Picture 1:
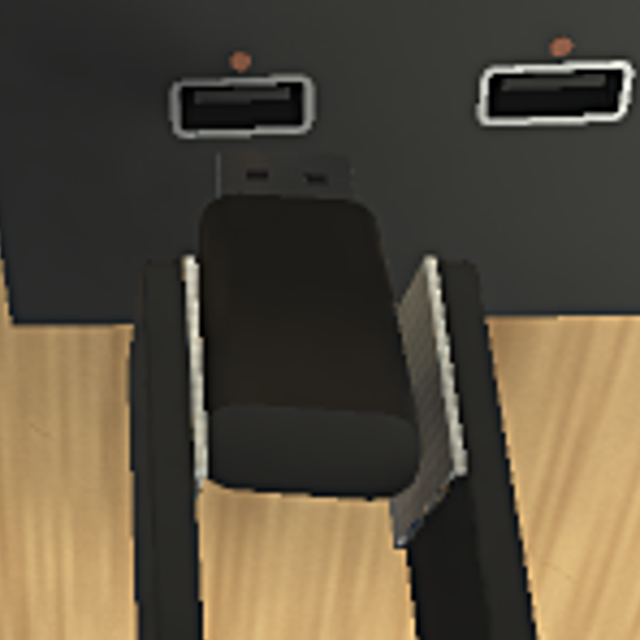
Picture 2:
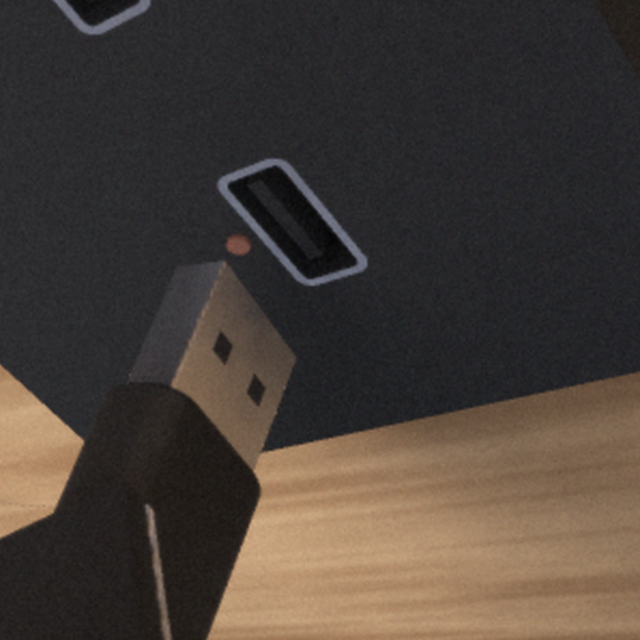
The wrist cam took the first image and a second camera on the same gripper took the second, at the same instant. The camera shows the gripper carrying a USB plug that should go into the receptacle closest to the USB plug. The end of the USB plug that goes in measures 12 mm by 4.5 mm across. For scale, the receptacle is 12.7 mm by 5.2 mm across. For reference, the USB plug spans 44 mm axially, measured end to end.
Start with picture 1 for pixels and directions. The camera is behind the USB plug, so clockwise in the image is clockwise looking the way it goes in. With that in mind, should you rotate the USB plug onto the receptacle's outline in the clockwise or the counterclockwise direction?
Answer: Rotate it in the counterclockwise direction.
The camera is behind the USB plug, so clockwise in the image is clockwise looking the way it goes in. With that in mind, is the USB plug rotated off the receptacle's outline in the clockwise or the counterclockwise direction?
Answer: It's rotated off in the clockwise direction.
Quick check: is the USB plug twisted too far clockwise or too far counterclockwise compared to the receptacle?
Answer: clockwise
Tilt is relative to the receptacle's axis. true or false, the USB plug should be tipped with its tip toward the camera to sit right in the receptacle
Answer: true
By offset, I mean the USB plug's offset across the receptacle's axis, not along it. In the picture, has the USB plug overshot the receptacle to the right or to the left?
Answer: It has overshot to the right.
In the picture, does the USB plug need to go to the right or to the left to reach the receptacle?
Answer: It needs to go to the left.
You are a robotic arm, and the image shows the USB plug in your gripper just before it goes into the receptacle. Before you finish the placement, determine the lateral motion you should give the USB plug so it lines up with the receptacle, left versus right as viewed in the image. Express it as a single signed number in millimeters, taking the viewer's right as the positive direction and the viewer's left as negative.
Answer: -4 mm
